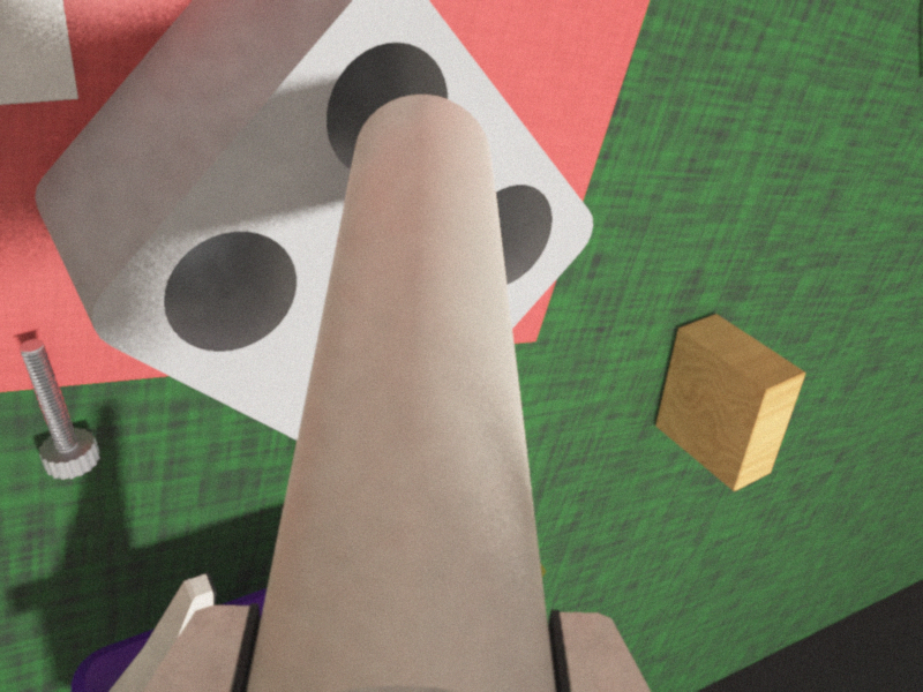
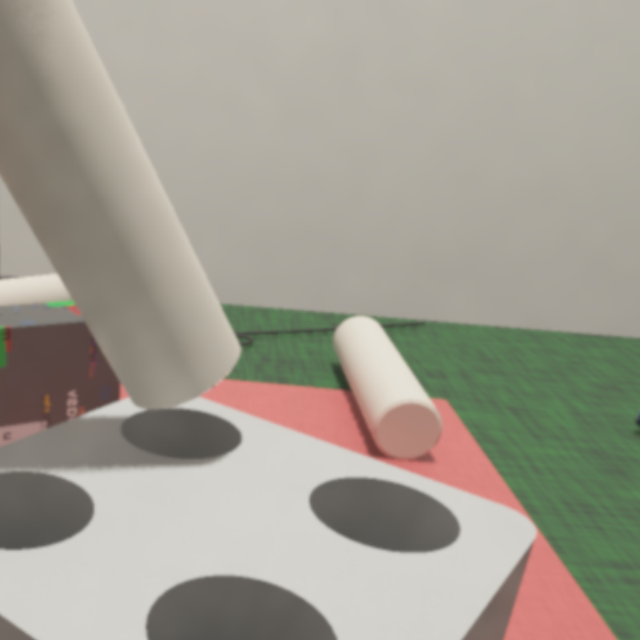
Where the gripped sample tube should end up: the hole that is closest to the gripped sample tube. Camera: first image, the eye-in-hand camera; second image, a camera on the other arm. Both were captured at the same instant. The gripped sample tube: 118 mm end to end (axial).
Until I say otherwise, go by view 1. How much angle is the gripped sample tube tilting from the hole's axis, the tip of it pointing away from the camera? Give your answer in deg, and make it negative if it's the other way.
24

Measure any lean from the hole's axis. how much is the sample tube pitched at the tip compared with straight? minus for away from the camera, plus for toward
-24°

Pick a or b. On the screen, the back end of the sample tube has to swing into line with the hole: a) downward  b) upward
b

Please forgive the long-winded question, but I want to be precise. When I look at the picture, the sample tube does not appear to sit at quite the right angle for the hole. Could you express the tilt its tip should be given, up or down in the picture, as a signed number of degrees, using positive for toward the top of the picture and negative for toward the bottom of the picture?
-20°

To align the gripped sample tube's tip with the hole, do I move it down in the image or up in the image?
up

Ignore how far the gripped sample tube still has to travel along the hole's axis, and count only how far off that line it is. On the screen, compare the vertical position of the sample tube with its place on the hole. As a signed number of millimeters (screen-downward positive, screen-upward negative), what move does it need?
-4 mm

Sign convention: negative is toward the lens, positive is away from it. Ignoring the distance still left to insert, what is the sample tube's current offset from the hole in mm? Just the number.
2

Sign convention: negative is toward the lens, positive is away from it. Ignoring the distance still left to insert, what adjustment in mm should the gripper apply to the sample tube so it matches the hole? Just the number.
-2
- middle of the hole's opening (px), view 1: (389, 113)
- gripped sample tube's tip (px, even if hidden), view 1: (423, 159)
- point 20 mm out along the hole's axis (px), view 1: (439, 147)
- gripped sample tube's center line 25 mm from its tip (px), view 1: (420, 220)
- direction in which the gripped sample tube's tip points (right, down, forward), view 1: [-0.02, -0.60, 0.80]
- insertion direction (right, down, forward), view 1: [-0.53, -0.51, 0.68]
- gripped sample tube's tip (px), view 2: (186, 375)
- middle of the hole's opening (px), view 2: (181, 431)
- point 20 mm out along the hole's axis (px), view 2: (188, 349)
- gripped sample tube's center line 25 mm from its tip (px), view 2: (134, 277)
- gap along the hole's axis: 15 mm
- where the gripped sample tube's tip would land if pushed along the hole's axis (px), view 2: (180, 439)
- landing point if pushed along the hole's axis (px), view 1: (385, 132)

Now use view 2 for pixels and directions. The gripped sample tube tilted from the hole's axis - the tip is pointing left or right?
right

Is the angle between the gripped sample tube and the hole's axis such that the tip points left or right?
right
